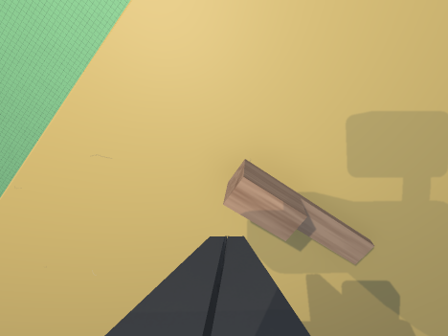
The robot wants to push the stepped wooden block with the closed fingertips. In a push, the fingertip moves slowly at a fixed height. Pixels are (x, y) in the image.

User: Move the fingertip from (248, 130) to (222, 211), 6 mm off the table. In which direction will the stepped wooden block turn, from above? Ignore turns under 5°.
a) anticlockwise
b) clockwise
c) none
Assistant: a

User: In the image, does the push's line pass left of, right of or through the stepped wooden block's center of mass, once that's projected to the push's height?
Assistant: Left of it

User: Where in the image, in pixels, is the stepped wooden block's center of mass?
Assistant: (283, 207)

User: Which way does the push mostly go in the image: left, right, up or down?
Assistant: down
